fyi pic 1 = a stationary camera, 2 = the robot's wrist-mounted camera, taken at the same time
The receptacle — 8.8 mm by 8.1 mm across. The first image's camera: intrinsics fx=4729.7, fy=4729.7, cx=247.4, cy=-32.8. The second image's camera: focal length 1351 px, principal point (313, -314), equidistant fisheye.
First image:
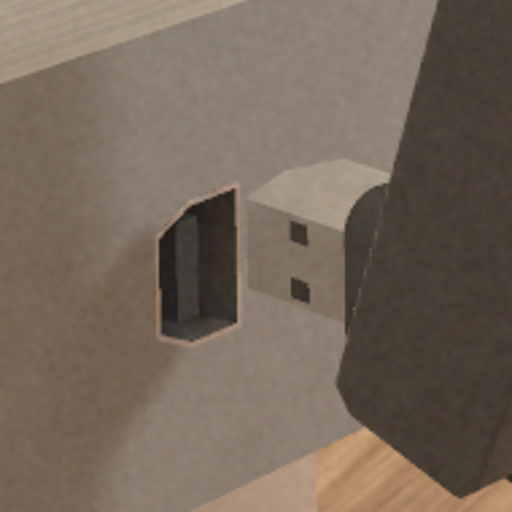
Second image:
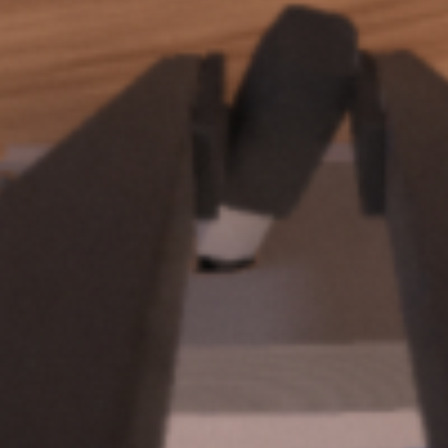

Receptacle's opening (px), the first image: (198, 271)
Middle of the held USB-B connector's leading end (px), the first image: (293, 231)
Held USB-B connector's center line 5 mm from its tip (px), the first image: (342, 248)
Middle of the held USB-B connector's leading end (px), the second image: (224, 235)
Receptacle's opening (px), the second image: (225, 248)
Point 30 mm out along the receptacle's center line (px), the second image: (212, 91)
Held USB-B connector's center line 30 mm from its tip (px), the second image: (299, 82)
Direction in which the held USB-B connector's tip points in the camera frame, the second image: [-0.32, 0.83, 0.46]
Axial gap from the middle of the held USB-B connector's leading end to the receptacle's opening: 8 mm
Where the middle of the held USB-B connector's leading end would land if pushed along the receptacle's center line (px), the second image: (227, 270)
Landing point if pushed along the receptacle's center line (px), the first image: (193, 212)
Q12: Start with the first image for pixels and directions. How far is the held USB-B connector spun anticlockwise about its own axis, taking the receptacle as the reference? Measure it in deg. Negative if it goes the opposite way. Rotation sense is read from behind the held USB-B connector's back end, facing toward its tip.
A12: 0
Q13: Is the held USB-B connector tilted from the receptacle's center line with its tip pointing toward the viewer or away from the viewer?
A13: Away
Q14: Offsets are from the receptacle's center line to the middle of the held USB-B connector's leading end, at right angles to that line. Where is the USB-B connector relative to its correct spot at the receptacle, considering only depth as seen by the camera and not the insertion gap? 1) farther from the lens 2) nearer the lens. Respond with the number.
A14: 2
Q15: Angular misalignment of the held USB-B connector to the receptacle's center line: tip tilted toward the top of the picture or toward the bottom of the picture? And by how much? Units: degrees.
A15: Up, 5 degrees
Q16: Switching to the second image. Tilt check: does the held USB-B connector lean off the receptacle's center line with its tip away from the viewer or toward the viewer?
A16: Away
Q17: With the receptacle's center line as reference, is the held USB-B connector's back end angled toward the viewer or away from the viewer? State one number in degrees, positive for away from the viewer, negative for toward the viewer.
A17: -3
